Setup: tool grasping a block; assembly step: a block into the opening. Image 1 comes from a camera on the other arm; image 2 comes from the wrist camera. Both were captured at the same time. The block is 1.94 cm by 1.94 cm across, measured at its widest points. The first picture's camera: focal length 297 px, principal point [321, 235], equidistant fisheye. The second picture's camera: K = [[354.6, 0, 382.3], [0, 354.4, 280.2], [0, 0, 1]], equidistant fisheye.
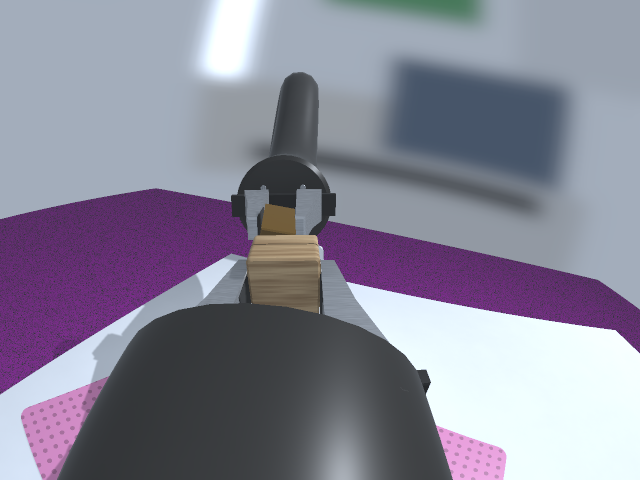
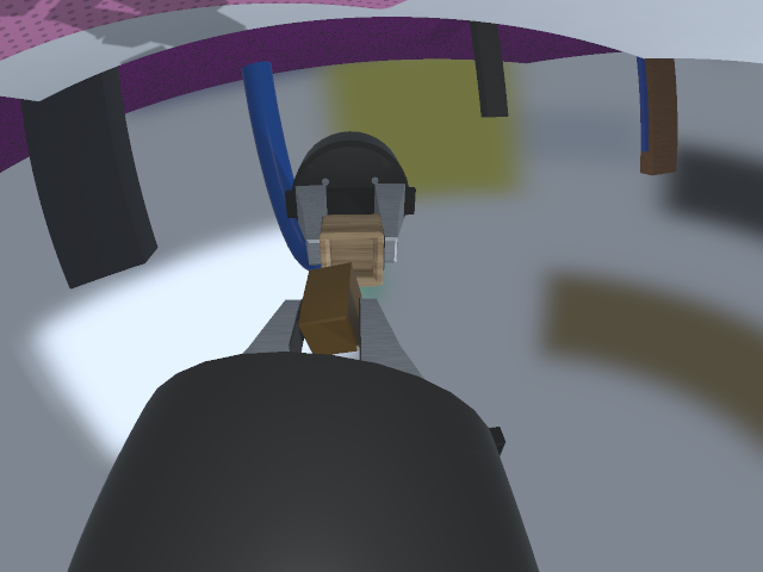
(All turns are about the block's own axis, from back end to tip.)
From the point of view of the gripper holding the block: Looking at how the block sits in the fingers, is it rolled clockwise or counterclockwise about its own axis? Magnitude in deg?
13° counterclockwise
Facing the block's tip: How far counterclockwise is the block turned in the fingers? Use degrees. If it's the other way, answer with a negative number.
-13
